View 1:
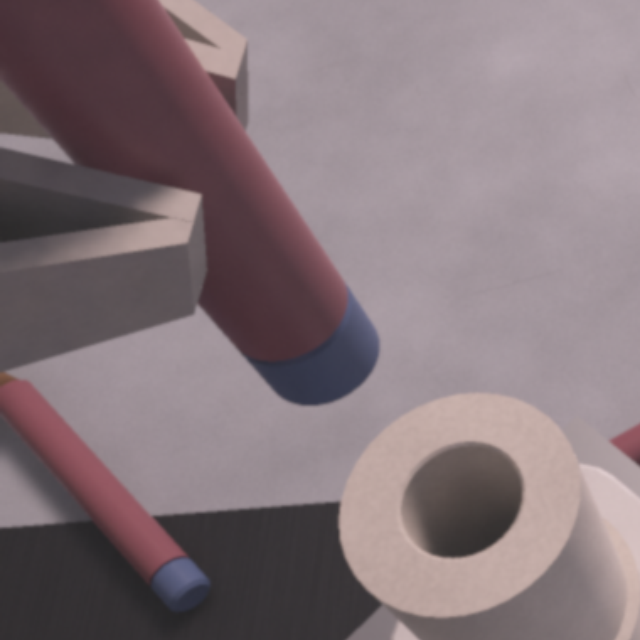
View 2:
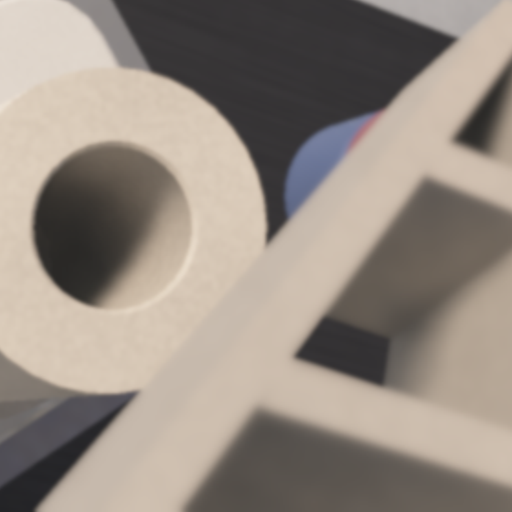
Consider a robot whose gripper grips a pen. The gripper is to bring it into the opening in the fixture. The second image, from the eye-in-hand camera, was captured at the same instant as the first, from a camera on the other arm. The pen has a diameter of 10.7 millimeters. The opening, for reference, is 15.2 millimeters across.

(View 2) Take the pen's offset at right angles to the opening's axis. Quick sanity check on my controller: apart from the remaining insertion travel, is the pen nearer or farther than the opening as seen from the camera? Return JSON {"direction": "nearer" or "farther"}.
{"direction": "farther"}
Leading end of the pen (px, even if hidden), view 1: (326, 360)
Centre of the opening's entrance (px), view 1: (461, 499)
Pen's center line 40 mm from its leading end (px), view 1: (119, 88)
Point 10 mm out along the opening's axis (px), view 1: (440, 468)
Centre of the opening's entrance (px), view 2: (116, 226)
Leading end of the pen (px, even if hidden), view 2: (347, 199)
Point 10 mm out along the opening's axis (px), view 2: (156, 214)
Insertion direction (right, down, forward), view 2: [-0.56, 0.23, 0.79]
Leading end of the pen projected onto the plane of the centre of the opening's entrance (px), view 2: (134, 253)
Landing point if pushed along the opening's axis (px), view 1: (443, 518)
